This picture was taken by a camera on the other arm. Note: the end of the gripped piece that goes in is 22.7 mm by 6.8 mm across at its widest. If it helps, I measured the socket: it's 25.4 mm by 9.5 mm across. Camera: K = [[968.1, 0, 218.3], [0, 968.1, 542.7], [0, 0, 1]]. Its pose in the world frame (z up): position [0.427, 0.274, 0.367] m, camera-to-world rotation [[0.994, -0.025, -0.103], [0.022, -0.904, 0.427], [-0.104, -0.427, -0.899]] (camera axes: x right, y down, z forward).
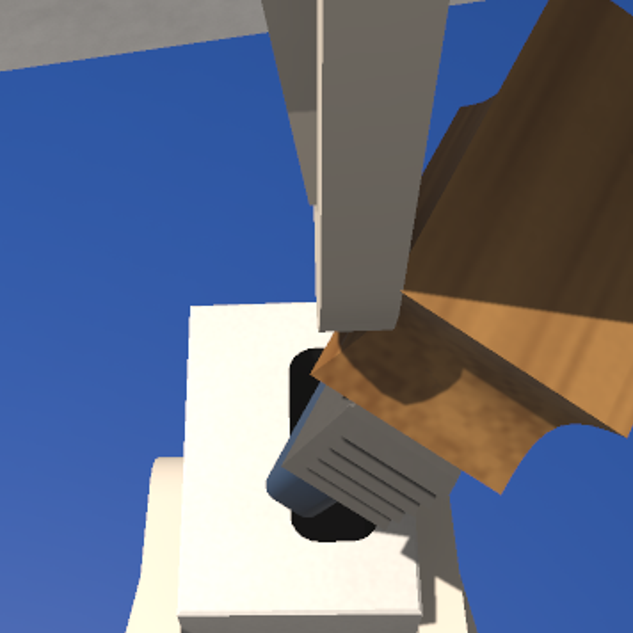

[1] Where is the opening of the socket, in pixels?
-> (332, 439)

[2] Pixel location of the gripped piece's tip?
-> (329, 424)

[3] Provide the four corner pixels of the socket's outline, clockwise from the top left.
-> (288, 348), (369, 346), (380, 541), (290, 542)

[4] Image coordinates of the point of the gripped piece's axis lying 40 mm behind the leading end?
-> (520, 258)

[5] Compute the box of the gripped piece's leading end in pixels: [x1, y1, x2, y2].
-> [260, 333, 394, 521]

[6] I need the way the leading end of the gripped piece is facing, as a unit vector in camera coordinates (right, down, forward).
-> [-0.23, 0.18, 0.96]

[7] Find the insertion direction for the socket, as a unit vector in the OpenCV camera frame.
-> [0.08, 0.43, 0.90]

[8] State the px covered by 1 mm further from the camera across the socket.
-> 7.6

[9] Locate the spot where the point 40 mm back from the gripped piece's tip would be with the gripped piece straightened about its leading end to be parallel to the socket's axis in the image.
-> (342, 133)

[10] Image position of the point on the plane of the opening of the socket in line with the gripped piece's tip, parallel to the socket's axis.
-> (329, 434)

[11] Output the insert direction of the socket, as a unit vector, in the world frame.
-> [-0.02, 0.00, -1.00]

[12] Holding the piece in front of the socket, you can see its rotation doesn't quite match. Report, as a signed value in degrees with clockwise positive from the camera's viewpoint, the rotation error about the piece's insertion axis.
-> +26.5 degrees

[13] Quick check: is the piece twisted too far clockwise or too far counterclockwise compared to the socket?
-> clockwise

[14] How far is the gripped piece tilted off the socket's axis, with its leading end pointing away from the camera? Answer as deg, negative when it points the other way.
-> 13.3

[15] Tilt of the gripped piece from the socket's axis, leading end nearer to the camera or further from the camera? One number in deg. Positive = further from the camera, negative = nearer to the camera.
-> 13.3

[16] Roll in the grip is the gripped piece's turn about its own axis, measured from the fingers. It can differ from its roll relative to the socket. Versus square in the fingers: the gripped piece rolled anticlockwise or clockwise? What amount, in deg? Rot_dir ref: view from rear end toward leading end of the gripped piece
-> Clockwise, 28.8 degrees

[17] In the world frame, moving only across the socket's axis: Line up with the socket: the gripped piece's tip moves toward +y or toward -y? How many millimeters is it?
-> -y, 0.7 mm

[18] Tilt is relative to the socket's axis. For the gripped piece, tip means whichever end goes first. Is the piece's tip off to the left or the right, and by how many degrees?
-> The left, 19.0°

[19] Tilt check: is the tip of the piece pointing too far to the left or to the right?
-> left

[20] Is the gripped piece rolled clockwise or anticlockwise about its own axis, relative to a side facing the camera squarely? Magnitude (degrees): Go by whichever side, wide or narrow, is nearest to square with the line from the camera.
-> Anticlockwise, 18.6 degrees

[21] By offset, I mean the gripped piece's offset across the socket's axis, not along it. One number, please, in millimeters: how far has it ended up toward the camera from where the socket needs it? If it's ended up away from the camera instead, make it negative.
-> -0.6 mm
